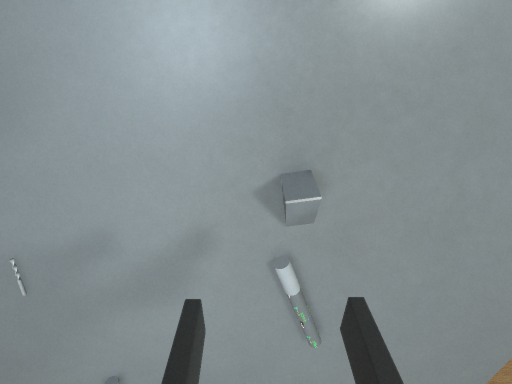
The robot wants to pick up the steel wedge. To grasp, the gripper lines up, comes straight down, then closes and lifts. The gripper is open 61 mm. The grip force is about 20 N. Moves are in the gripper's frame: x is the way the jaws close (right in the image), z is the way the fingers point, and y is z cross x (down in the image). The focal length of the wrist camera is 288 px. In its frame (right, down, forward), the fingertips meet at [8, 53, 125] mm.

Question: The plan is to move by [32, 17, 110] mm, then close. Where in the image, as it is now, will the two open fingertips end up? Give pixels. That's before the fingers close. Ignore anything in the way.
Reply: [265, 203] and [341, 203]

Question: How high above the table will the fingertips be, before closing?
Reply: 16 mm

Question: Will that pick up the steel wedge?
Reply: Yes.

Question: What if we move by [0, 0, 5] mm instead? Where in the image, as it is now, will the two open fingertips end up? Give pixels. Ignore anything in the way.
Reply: [204, 307] and [340, 305]

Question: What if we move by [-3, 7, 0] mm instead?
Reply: [199, 326] and [335, 323]

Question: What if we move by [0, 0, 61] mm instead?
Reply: [216, 226] and [316, 226]

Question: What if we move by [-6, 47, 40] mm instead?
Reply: [208, 306] and [304, 304]
